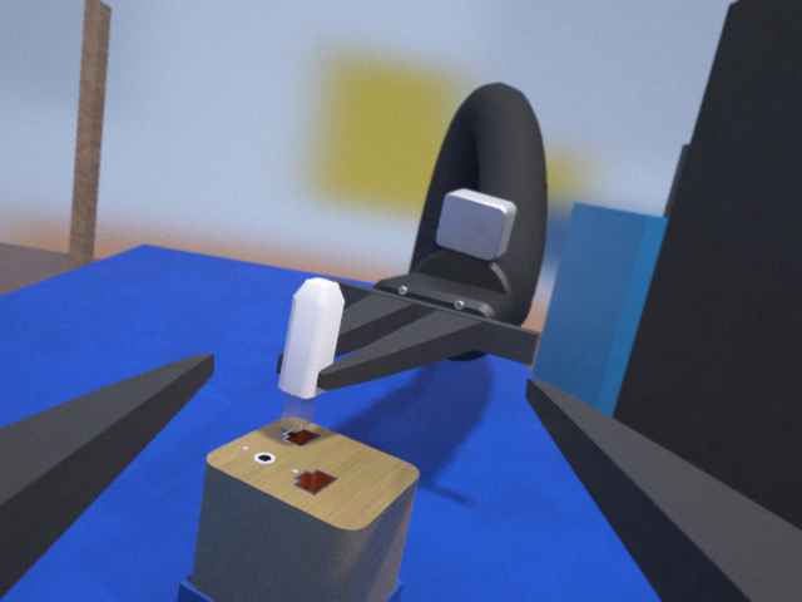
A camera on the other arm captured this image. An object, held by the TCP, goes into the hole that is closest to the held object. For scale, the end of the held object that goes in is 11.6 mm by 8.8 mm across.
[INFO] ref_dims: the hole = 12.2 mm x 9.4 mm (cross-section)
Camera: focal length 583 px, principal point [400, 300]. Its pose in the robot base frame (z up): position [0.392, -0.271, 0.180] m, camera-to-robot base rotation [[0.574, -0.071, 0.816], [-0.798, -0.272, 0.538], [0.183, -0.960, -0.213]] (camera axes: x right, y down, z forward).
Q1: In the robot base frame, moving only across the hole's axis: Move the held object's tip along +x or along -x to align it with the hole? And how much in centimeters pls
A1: +x, 0.29 cm

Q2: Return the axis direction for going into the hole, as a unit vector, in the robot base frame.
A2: [0.00, 0.00, -1.00]

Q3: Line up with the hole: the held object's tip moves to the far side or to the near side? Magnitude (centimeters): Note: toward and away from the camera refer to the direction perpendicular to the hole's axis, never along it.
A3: far side, 0.15 cm

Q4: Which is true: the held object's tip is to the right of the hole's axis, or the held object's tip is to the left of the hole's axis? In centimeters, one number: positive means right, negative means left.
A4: -0.27

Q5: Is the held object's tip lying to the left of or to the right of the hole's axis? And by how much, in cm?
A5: left, 0.27 cm

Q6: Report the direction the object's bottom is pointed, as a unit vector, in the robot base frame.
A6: [0.00, 0.02, -1.00]
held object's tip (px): [296, 425]
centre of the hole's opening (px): [302, 437]
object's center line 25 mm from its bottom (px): [307, 363]
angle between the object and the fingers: 90°
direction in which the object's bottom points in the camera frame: [-0.20, 0.95, 0.22]
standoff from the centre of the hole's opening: 0.53 cm
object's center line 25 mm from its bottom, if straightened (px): [306, 362]
